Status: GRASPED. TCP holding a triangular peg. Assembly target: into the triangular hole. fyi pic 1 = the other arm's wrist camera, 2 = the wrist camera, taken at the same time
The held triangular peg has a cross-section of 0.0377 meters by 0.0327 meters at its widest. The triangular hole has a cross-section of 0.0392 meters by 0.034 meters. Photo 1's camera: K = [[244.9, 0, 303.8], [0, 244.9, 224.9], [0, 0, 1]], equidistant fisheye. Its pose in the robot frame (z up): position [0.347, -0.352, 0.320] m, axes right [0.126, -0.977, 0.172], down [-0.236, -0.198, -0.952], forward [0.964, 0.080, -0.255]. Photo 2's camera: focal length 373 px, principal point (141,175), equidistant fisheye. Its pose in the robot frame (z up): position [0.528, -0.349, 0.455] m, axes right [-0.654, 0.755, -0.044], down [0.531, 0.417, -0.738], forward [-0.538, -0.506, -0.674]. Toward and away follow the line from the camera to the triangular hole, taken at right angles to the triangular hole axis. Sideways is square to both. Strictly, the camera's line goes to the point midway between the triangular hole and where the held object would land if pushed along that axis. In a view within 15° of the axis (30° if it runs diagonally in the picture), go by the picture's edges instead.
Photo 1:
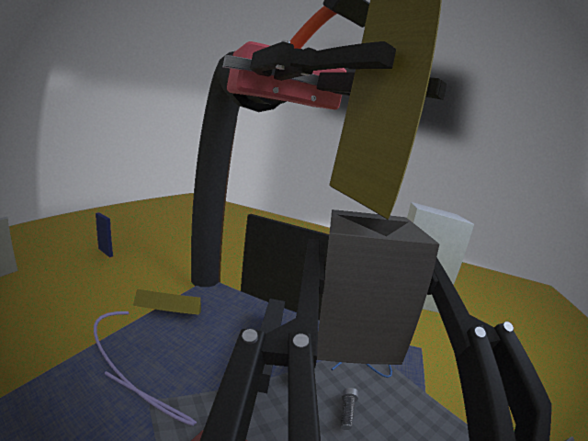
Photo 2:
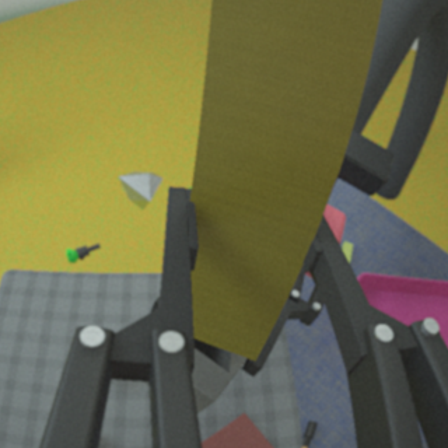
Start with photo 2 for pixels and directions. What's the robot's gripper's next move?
Tilt the triangular peg's tail end 7° right and 11° towards the camera, pivoting on its tip. Twist it 13° clockwise, as seen from its tail end. Move the triangular peg 4 mm left and 1 mm away from the camera. Then push it straight in.
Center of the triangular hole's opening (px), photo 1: (377,223)
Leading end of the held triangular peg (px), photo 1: (371,200)
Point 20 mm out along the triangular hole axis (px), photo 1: (382,181)
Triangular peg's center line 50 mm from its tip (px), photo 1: (399,95)
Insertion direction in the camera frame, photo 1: [-0.07, 0.97, 0.25]
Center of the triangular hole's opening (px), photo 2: (208,329)
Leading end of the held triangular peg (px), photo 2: (221,326)
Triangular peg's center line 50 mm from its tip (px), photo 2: (247,241)
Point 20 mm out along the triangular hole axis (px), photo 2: (218,312)
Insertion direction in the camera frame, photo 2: [-0.03, 0.69, 0.72]
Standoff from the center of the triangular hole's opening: 10 mm
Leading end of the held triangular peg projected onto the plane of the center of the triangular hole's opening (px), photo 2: (216,334)
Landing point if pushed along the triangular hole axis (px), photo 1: (368,222)
